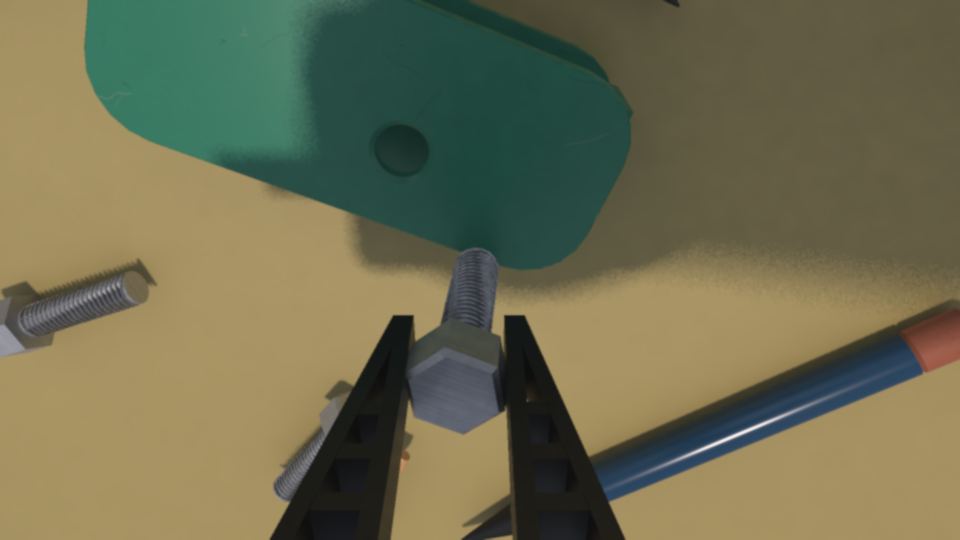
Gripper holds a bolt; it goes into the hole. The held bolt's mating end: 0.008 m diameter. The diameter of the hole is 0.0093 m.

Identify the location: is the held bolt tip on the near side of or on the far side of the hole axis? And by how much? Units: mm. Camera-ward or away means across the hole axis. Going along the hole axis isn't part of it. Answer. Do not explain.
far side, 17 mm

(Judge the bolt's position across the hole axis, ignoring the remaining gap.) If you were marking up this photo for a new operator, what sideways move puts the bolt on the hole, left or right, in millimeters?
Left, 17 mm

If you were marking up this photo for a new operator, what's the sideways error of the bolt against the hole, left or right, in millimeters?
Right, 17 mm

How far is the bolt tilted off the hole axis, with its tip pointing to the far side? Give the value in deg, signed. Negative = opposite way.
1

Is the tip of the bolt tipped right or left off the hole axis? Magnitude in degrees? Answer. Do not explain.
right, 3°

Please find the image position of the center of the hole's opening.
(401, 153)

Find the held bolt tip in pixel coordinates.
(476, 266)

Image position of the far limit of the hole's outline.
(397, 178)

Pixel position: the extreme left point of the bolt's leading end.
(455, 261)

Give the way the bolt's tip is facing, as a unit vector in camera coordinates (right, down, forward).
[0.08, -0.47, 0.88]

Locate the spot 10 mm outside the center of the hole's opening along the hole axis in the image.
(392, 174)

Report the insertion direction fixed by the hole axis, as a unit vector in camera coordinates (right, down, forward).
[0.03, -0.49, 0.87]

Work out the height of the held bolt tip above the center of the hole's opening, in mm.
3 mm

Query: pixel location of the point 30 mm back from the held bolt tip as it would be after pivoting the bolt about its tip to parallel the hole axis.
(468, 371)

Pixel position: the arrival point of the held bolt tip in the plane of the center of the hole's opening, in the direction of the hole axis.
(477, 258)
